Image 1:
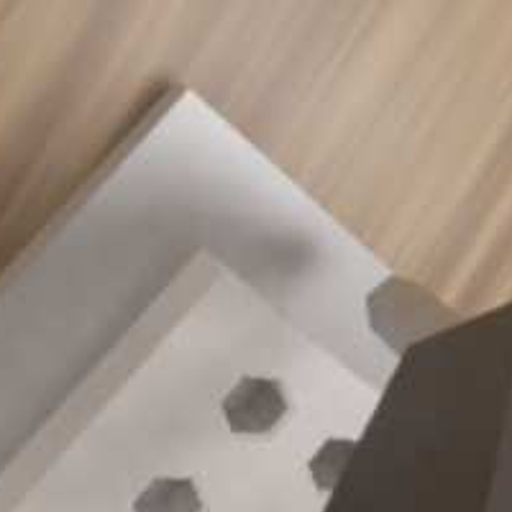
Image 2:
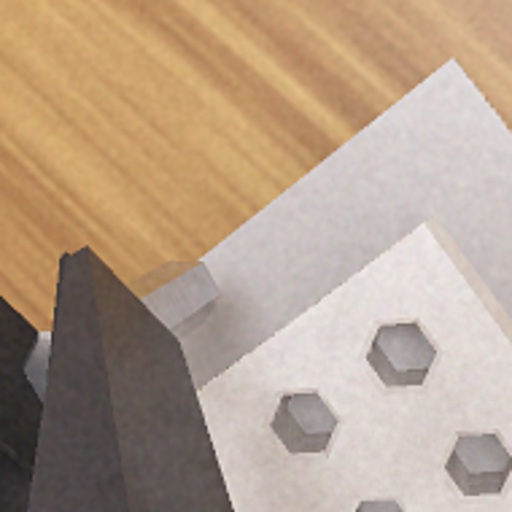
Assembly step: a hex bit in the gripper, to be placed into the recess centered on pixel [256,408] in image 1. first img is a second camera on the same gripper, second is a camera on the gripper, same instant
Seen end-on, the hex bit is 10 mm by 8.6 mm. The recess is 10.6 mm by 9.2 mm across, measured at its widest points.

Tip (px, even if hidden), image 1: (394, 304)
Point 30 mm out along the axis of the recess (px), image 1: (317, 493)
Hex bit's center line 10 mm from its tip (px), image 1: (416, 325)
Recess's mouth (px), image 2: (302, 425)
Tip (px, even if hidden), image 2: (188, 290)
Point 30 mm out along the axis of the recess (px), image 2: (248, 490)
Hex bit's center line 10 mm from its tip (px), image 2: (164, 306)
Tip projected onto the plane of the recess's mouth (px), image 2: (207, 281)
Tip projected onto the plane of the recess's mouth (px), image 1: (372, 288)
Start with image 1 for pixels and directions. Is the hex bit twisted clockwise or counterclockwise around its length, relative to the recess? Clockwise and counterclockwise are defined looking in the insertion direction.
Clockwise
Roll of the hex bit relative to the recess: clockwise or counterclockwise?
Clockwise
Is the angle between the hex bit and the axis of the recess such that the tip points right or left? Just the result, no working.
Right
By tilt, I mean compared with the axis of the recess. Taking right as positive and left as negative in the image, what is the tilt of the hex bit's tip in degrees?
3.2°
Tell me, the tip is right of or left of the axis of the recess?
Right
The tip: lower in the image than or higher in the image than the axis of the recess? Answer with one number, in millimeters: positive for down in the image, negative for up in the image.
-16
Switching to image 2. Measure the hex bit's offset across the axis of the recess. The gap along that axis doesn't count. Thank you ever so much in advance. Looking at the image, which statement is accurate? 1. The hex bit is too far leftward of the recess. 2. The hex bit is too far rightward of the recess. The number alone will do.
1
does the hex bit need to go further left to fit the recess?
no
